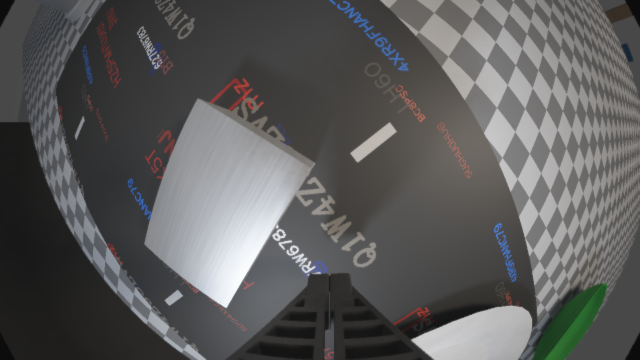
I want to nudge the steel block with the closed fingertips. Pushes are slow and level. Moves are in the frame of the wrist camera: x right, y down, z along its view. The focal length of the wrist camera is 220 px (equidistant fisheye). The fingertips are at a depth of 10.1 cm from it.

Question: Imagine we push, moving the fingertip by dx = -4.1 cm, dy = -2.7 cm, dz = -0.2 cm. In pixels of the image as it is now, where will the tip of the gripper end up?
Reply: [243, 231]

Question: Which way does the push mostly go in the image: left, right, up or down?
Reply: left

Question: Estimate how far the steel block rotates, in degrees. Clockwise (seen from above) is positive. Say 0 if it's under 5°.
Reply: 0
